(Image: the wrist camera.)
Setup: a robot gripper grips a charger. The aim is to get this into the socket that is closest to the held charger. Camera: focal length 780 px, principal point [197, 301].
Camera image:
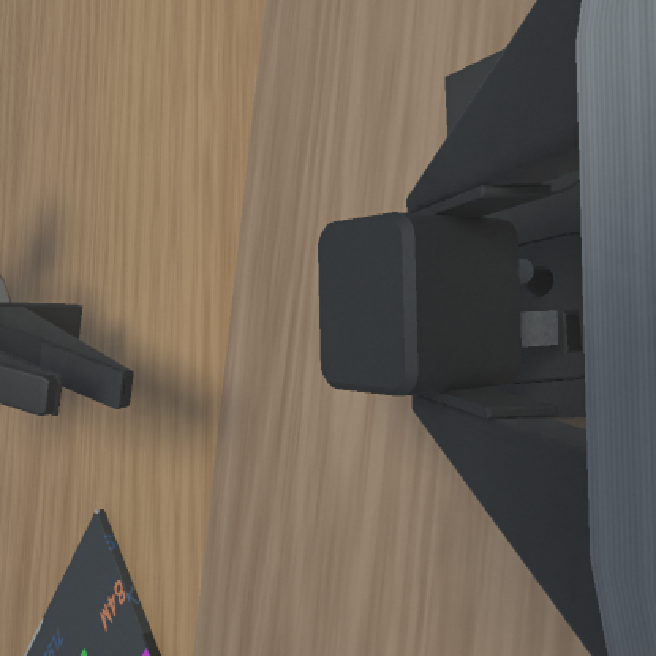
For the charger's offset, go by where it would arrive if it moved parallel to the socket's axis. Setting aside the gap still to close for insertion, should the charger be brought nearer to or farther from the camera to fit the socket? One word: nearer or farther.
farther
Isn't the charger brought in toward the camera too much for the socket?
Yes
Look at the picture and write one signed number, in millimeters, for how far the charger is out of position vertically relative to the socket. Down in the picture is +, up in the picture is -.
-1.1 mm
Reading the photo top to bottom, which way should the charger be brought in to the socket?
Toward the bottom
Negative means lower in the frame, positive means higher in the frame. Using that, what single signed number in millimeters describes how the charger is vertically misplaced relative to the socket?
+1.1 mm
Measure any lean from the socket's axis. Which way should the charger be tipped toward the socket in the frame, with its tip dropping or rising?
dropping
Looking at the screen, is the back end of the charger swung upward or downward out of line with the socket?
downward
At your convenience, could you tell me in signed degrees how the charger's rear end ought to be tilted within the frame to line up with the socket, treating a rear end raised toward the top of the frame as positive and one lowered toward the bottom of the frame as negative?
+8°
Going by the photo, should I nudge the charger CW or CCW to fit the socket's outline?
Nudge it 8° CCW.
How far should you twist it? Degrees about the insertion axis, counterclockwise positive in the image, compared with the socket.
+8
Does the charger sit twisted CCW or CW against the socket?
It sits twisted 8° CW.
